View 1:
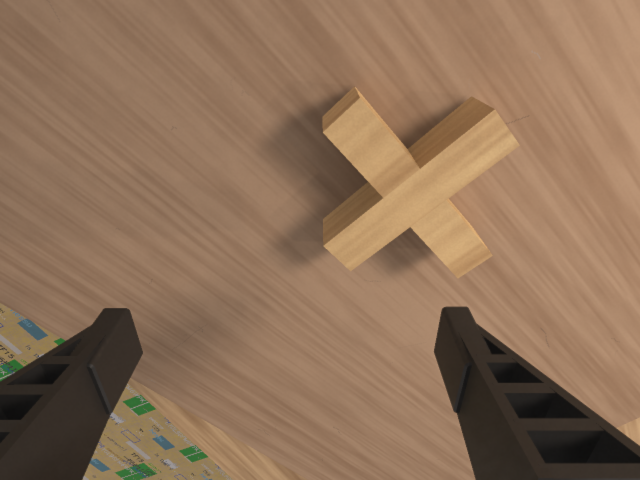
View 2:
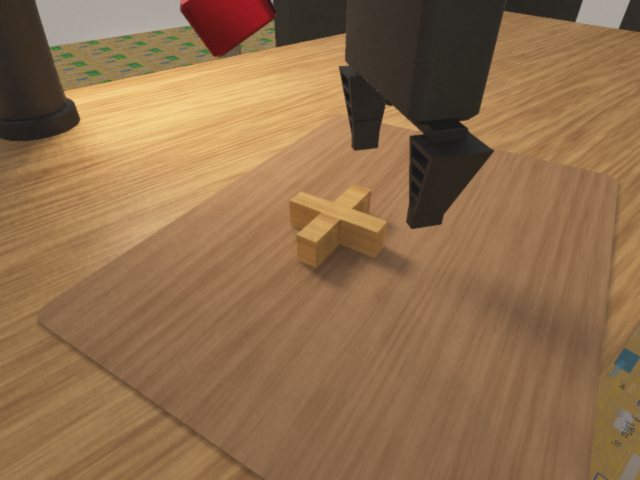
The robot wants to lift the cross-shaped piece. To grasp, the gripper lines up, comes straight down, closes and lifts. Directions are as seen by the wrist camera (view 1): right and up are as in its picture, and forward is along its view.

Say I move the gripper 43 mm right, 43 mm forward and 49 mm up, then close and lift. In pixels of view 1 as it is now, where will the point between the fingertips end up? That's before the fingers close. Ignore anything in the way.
(405, 182)

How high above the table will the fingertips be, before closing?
11 mm

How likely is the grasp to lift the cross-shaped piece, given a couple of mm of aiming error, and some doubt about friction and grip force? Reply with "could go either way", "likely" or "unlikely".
likely

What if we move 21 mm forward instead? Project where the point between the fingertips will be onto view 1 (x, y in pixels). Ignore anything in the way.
(292, 316)
